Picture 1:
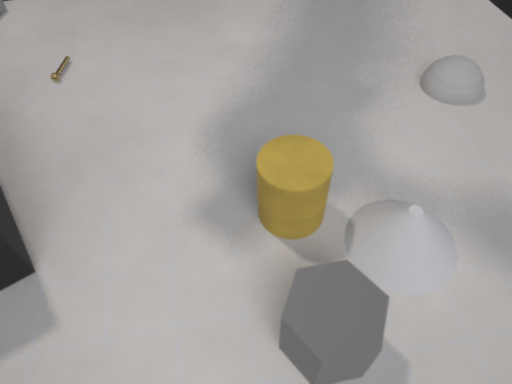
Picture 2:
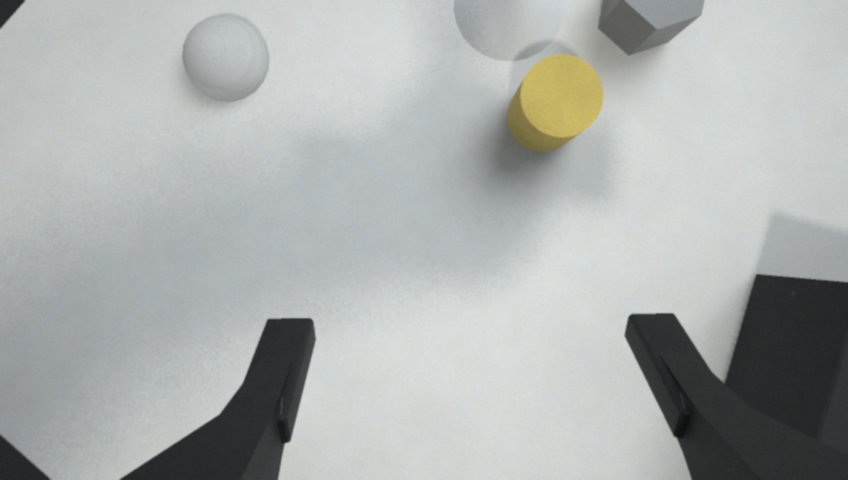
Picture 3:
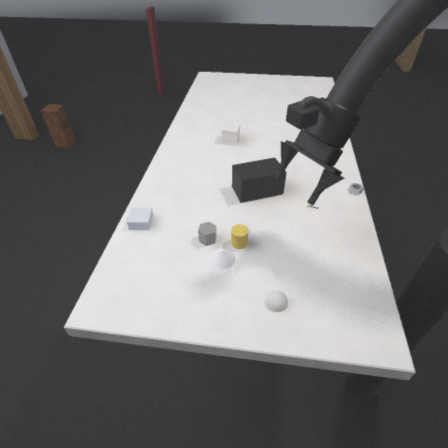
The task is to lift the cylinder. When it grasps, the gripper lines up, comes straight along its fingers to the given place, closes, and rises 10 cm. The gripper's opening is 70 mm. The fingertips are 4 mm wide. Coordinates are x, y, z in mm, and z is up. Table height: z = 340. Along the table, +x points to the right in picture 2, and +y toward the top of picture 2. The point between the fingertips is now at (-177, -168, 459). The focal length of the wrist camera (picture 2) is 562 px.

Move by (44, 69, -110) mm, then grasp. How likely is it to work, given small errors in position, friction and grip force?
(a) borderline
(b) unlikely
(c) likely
c
